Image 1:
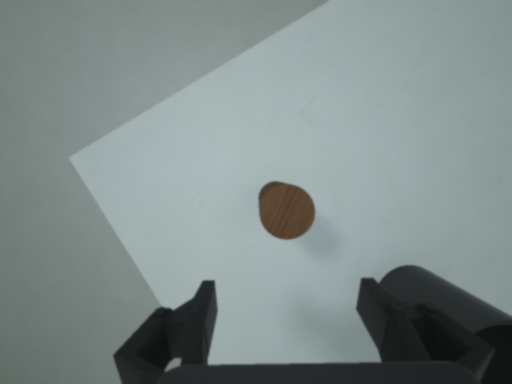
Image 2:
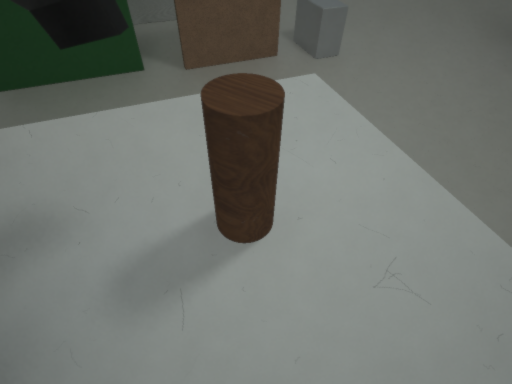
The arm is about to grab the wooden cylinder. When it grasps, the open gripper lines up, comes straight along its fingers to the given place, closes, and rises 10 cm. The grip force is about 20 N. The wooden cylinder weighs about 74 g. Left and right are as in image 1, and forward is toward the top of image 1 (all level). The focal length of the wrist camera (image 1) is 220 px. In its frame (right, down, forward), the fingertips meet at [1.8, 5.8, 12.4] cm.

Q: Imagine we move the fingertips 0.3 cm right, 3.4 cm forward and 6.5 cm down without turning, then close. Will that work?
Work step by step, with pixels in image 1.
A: Open fingertips: [233, 215] and [327, 213]
Their height above the table: 6.8 cm
Way in: clear.
The fingers overlap it by 3.2 cm from their tips.
Width at the pads: 4.0 cm
Once gripped, the pads press on it head-on.
Weight: about 74 g
Center of mass: [280, 203]
The pads can hold that.
Answer: Yes.

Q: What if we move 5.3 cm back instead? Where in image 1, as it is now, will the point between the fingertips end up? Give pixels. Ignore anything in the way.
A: [286, 382]

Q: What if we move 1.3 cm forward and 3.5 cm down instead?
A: [280, 251]

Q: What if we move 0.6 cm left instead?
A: [276, 295]

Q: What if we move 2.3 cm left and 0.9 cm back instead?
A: [246, 311]
